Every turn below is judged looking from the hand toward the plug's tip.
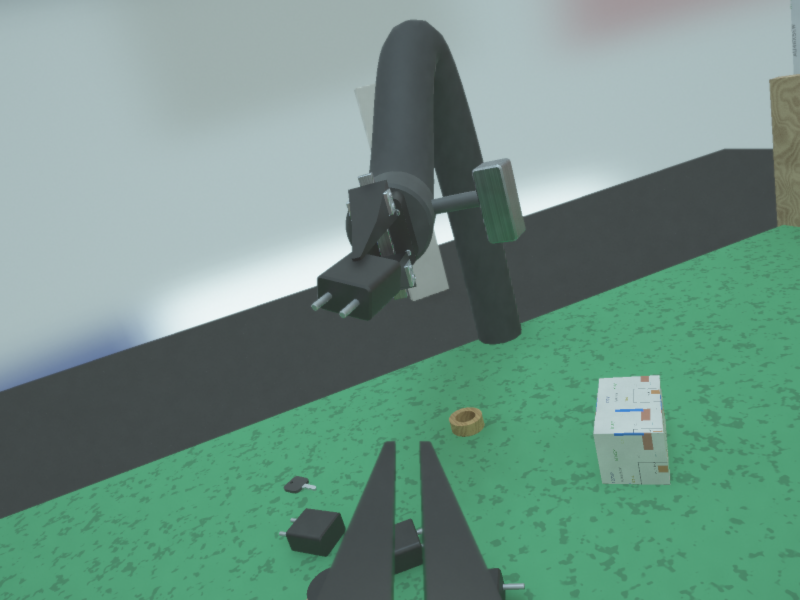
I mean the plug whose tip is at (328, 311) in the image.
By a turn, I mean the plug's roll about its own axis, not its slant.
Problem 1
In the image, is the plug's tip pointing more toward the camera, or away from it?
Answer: Toward
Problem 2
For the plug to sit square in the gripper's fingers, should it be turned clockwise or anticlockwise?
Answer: Clockwise
